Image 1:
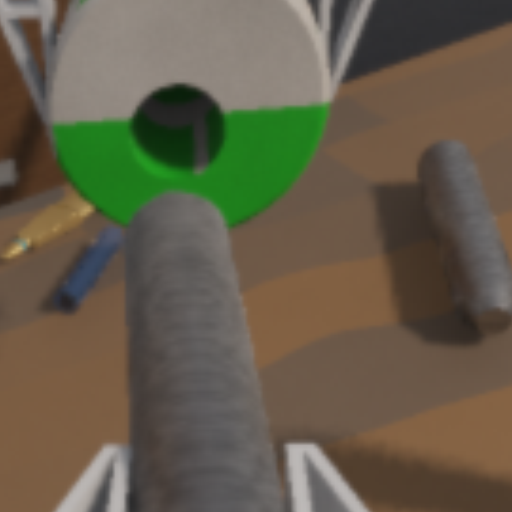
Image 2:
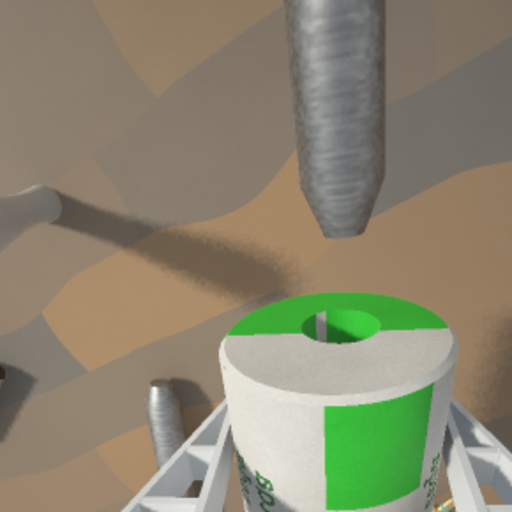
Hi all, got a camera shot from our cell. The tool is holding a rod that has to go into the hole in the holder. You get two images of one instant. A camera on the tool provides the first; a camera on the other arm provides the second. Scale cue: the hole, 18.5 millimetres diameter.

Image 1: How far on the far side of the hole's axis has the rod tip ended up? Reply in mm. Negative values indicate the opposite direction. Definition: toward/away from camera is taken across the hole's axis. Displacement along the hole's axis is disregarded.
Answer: +8.3
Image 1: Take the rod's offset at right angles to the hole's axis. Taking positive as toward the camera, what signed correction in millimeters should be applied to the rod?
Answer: +8.3 mm
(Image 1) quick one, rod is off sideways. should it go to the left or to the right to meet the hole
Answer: to the right
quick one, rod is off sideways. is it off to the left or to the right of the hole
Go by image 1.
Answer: to the left
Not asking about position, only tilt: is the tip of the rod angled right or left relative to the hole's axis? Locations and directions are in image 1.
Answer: left
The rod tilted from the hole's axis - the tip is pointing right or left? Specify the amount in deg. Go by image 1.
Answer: 3° left
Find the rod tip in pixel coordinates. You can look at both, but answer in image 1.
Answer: (172, 214)
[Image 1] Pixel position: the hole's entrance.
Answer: (177, 133)
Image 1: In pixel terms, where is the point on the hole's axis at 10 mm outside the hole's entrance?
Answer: (177, 152)
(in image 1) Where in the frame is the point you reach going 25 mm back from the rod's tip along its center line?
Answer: (180, 280)
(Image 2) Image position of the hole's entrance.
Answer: (340, 325)
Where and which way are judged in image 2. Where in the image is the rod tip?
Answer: (344, 232)
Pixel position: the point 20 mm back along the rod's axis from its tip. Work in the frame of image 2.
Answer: (339, 131)
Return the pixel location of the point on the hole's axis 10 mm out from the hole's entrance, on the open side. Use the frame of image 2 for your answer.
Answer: (340, 284)
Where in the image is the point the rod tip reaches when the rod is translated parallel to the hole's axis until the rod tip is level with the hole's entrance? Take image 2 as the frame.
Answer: (343, 311)
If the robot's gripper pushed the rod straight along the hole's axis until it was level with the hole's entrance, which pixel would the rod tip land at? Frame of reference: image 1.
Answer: (172, 174)
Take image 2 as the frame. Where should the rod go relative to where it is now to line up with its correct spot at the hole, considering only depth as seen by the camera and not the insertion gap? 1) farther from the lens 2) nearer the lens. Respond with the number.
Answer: 2
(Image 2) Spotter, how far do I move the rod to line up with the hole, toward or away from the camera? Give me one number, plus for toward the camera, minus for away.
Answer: +8.3 mm
